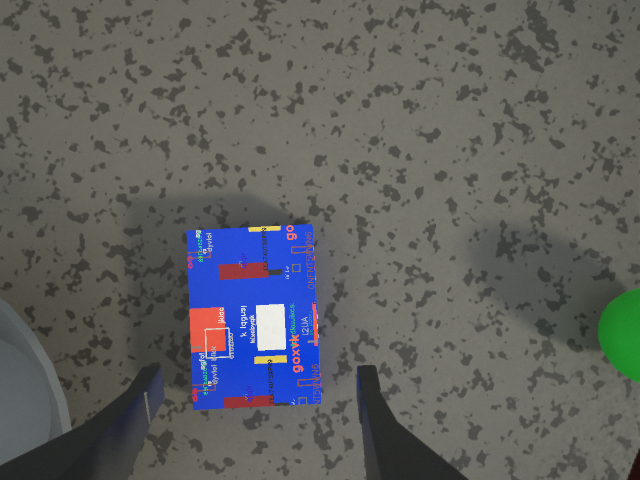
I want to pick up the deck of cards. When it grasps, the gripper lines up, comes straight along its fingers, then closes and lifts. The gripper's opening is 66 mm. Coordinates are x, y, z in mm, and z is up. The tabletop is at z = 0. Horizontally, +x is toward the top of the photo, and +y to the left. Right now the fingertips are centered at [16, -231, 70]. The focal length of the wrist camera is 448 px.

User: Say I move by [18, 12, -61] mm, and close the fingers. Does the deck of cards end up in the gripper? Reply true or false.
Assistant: true
